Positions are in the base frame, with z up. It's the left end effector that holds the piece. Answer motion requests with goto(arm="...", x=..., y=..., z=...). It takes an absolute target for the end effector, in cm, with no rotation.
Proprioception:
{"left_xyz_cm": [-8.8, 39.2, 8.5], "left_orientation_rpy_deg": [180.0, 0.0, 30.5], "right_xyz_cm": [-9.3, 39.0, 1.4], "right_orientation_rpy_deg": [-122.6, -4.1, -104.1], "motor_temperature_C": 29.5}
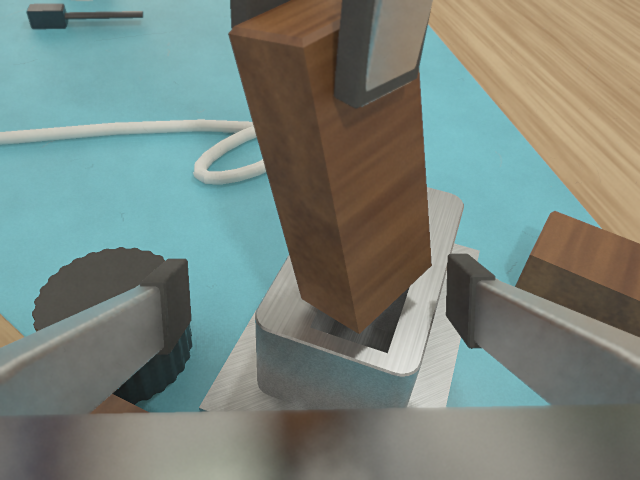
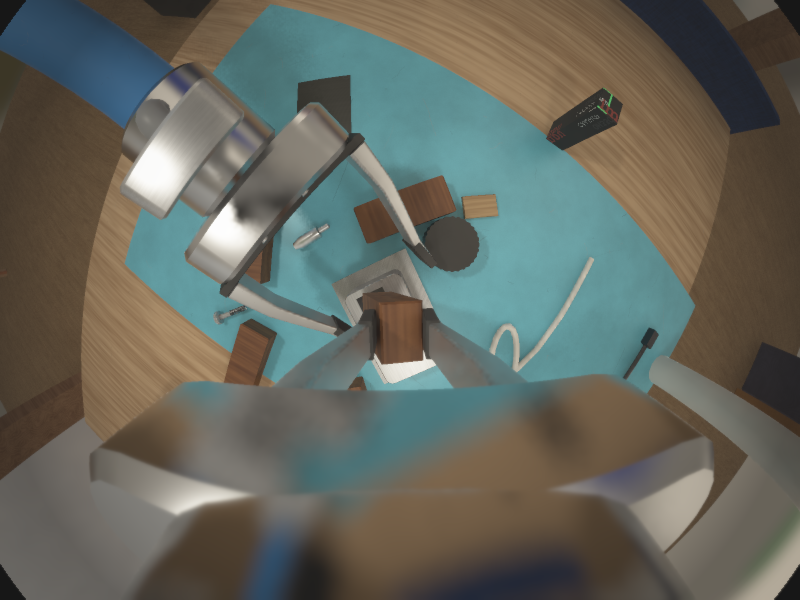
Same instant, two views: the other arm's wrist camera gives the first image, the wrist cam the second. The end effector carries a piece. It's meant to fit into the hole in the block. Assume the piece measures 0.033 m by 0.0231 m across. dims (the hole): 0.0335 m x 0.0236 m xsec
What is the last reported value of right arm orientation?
[-122.6, -4.1, -104.1]
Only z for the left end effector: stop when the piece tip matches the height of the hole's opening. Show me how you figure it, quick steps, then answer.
Now at [-8.8, 39.2, 8.5]
Move by [0.0, 0.0, -0.7]
x: -8.8 + 0.0 = -8.8
y: 39.2 + 0.0 = 39.2
z: 8.5 - 0.7 = 7.8
Answer: goto(arm="left", x=-8.8, y=39.2, z=7.8)
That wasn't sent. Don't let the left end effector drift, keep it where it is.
goto(arm="left", x=-8.8, y=39.2, z=8.5)
